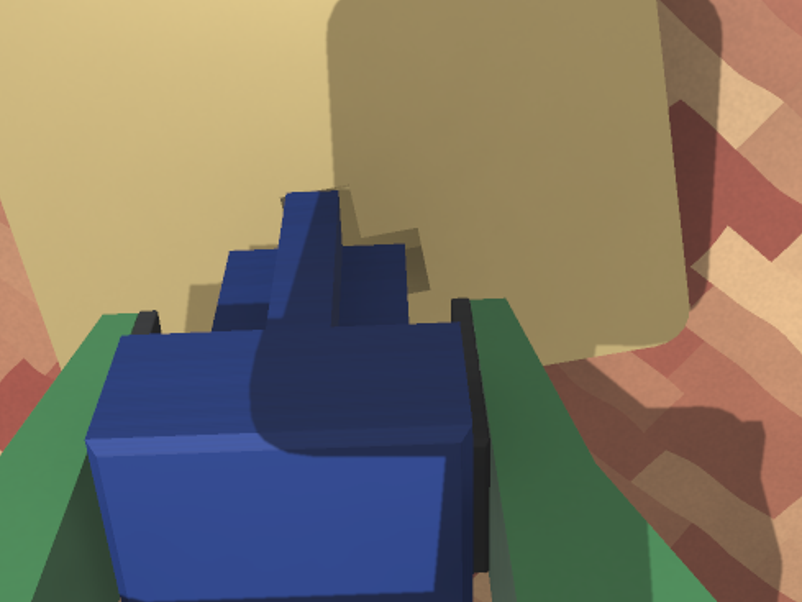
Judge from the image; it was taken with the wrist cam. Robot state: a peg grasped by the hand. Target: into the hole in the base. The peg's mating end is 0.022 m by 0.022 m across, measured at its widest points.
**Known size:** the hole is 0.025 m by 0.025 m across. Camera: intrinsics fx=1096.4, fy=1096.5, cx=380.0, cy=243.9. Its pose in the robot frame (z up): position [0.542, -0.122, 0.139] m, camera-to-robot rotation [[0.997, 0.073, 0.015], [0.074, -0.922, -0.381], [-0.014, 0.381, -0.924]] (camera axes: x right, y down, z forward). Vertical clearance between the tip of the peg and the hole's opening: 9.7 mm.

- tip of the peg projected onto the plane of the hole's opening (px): (323, 236)
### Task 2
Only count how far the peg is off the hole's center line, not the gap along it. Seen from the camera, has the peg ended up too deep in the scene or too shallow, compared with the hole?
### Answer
Too shallow
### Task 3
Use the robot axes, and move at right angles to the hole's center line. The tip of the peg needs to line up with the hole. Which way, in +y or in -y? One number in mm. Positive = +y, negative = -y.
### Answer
-5.7
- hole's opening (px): (334, 275)
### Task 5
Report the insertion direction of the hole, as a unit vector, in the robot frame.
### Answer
[0.00, 0.00, -1.00]
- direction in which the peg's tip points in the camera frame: [-0.01, -0.49, 0.87]
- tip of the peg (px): (319, 264)
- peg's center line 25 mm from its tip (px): (309, 383)
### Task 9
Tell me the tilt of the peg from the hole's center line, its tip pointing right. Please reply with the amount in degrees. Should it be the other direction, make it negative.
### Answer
-2
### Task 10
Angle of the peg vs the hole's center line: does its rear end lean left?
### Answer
no
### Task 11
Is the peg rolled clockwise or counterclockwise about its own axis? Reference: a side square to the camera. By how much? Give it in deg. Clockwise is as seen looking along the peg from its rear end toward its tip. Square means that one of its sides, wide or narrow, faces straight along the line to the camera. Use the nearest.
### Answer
8° counterclockwise
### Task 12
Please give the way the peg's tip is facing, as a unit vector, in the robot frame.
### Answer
[-0.03, 0.12, -0.99]
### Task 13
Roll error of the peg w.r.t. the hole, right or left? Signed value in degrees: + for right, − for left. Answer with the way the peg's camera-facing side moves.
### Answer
9
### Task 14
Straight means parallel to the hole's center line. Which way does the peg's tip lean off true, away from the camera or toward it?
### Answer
Toward
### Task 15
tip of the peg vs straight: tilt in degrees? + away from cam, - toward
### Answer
-7°
